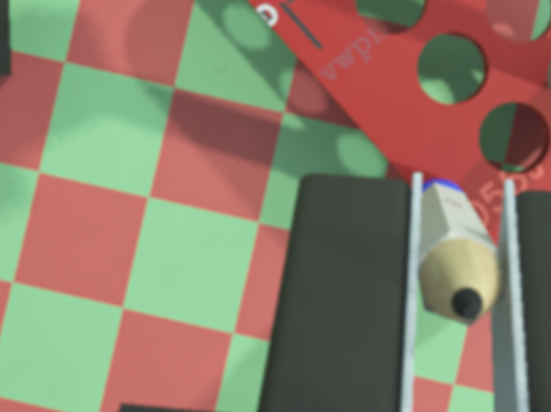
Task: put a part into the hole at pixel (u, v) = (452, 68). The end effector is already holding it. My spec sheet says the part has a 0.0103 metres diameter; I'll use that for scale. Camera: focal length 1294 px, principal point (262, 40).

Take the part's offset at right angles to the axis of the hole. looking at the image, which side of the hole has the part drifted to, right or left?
left

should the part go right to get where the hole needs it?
yes

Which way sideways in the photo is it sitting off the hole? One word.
left

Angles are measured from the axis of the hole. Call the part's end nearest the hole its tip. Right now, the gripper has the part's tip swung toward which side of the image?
Right

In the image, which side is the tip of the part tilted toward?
Right

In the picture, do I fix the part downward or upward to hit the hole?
Fix it upward in the picture.

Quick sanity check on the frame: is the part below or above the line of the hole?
Below

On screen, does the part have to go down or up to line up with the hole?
Up
